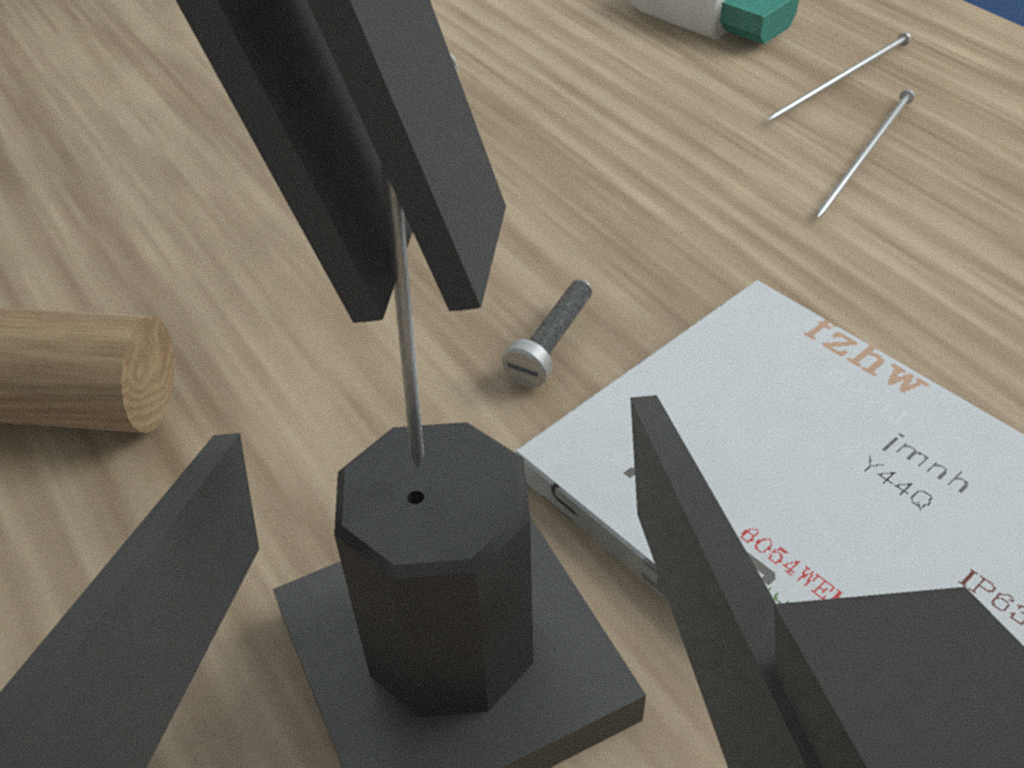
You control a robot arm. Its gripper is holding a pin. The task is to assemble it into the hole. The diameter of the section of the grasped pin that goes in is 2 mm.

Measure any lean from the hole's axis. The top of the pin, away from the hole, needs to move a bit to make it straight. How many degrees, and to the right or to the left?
2° to the left
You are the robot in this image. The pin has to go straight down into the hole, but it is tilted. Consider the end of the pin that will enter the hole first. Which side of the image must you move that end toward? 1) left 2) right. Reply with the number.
2
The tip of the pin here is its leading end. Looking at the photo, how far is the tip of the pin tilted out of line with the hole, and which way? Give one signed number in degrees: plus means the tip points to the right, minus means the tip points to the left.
-2°
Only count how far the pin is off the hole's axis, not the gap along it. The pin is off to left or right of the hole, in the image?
Right
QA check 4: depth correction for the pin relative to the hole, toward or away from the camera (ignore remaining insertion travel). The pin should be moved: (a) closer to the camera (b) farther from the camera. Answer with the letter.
a
